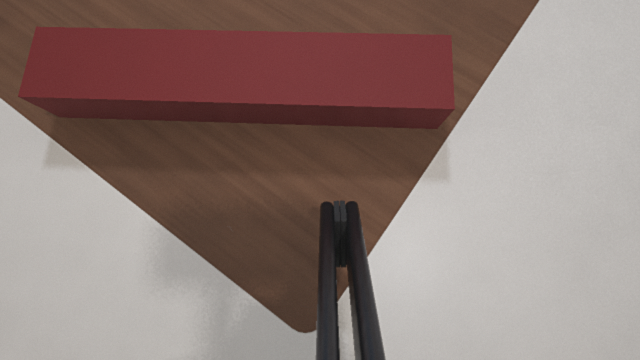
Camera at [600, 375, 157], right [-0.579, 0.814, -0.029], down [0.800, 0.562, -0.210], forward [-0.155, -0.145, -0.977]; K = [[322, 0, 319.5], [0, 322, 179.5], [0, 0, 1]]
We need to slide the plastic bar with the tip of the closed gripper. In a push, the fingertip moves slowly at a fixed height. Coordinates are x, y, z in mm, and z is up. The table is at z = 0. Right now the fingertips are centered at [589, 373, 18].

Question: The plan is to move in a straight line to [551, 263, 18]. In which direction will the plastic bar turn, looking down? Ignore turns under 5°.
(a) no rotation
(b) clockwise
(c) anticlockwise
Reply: a

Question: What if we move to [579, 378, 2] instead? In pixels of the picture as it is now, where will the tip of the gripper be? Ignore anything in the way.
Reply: [360, 214]
